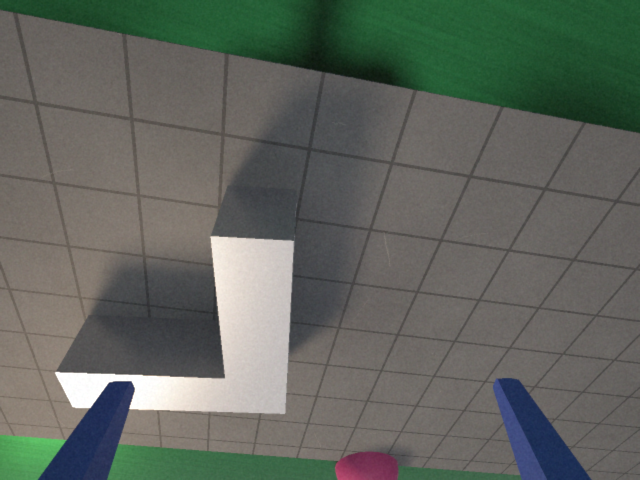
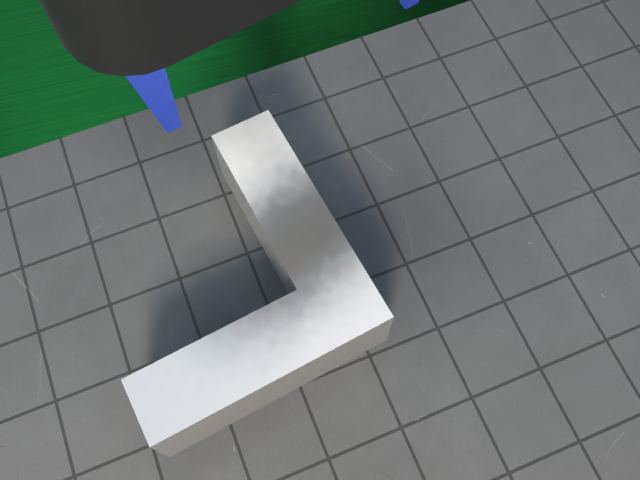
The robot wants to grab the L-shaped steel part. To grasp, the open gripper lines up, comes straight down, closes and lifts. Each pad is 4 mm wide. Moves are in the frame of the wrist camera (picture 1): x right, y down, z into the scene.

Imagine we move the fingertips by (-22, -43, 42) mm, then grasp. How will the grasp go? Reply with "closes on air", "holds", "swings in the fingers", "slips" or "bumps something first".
swings in the fingers

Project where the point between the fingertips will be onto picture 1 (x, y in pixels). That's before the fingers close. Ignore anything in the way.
(254, 223)

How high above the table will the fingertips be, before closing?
14 mm
